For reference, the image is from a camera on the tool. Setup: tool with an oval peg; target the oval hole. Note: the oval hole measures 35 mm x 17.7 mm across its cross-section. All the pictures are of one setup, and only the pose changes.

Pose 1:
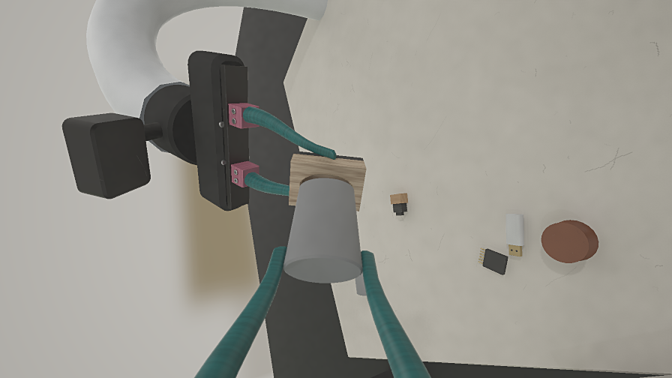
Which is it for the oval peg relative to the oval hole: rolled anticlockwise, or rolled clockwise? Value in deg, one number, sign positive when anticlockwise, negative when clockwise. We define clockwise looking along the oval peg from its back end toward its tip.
2.8
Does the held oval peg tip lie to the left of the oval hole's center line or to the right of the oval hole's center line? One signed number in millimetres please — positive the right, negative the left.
0.2
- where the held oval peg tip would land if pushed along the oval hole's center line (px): (326, 182)

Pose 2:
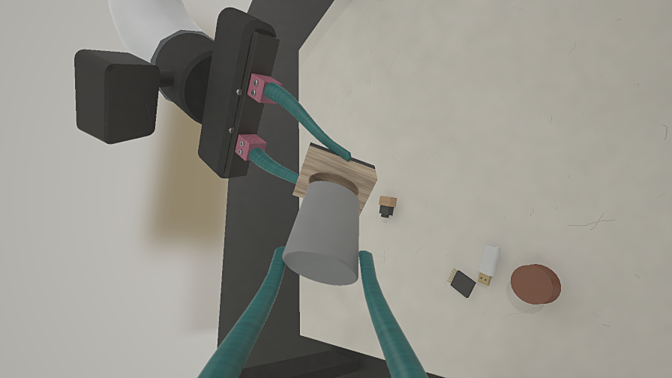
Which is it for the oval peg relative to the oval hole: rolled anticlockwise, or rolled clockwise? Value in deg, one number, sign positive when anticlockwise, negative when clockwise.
0.5
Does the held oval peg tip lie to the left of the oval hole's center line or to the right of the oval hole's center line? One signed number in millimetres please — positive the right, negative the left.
0.0
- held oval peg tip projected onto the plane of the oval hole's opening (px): (334, 187)

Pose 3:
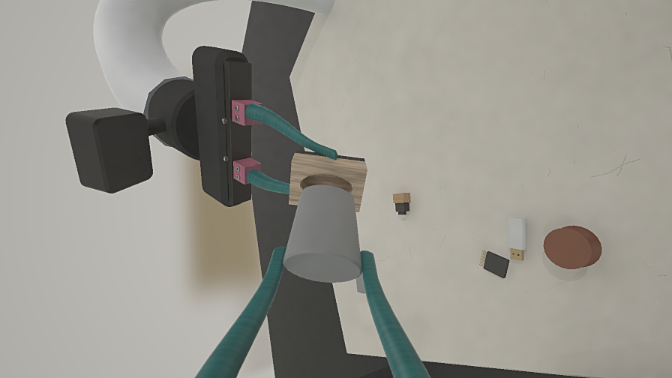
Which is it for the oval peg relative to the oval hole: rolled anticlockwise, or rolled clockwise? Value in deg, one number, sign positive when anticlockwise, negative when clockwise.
-2.3
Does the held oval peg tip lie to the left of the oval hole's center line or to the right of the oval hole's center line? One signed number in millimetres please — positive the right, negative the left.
1.1
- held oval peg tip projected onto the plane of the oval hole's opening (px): (328, 190)

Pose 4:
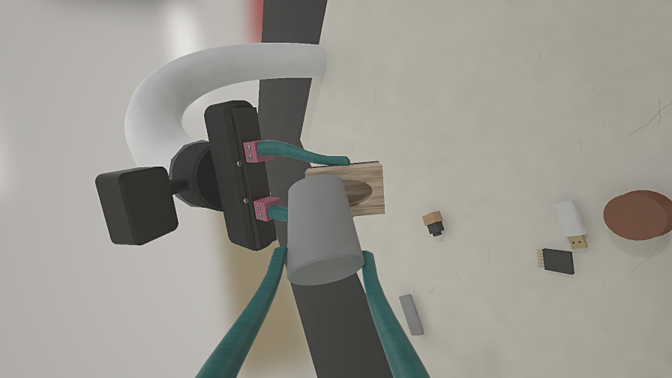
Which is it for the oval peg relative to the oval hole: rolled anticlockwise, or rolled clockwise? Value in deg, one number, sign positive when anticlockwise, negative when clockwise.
6.7
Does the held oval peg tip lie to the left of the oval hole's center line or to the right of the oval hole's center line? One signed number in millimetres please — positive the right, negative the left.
-18.9
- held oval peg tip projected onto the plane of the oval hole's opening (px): (316, 185)

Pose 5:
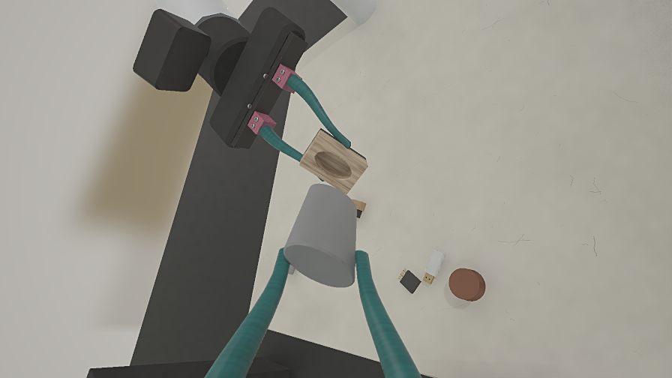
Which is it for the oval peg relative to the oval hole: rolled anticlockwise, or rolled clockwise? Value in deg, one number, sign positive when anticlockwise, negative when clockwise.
2.6
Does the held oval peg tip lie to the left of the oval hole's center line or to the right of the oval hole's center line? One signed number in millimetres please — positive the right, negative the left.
0.1
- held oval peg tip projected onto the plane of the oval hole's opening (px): (333, 166)
